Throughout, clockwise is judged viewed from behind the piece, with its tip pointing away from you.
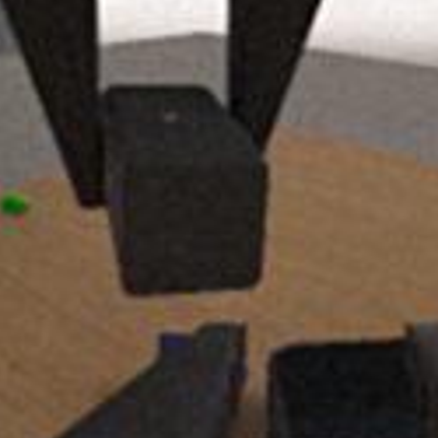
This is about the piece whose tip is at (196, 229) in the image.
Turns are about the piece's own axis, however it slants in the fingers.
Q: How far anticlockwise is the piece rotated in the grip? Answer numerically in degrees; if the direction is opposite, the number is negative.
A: 2
